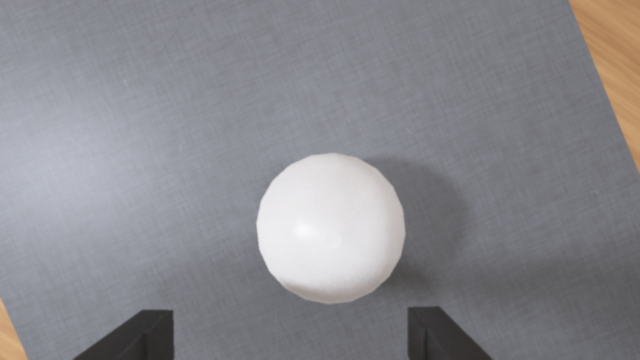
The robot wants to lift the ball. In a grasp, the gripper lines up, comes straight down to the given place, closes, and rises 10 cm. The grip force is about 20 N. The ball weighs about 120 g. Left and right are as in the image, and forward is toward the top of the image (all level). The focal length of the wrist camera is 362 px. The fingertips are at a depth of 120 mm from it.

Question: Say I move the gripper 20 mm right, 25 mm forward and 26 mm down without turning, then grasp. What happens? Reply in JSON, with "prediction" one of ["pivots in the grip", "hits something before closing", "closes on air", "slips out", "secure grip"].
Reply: {"prediction": "slips out"}
